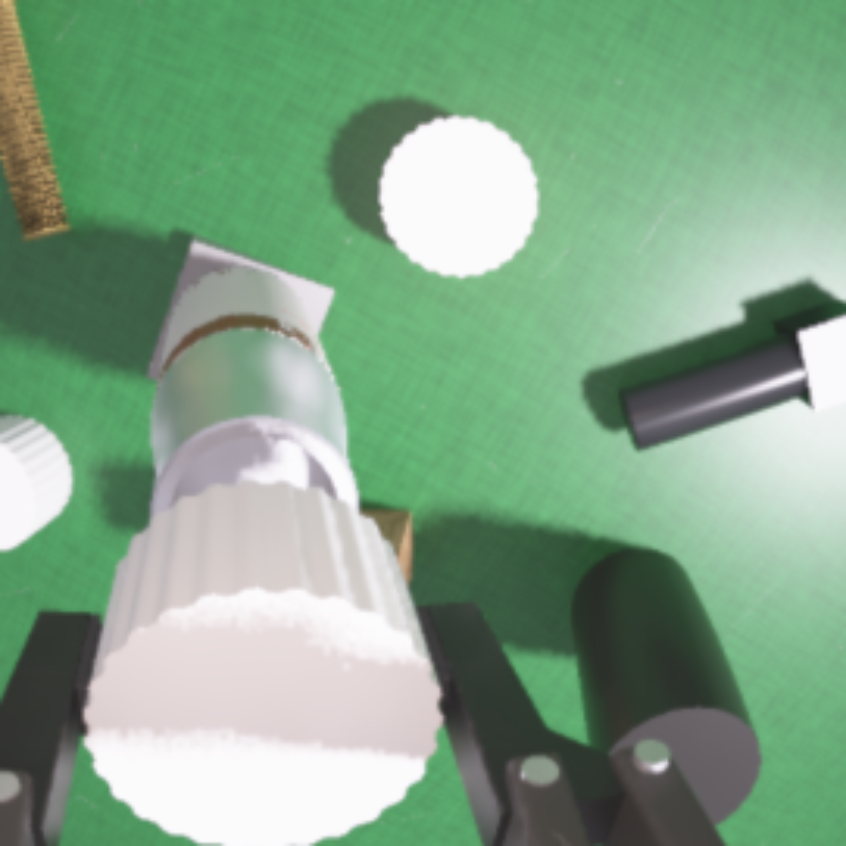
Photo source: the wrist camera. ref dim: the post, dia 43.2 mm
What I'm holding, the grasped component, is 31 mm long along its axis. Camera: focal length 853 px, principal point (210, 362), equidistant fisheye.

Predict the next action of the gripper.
Move the grasped component 0.8 mm right and 2.7 mm to the far side. Then push it straight on.
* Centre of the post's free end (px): (255, 514)
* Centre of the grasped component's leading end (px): (258, 610)
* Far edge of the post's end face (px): (262, 597)
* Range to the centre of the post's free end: 17.8 cm
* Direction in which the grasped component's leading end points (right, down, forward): [0.03, -0.30, 0.95]
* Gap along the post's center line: 38.8 mm
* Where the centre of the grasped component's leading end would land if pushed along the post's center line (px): (250, 503)
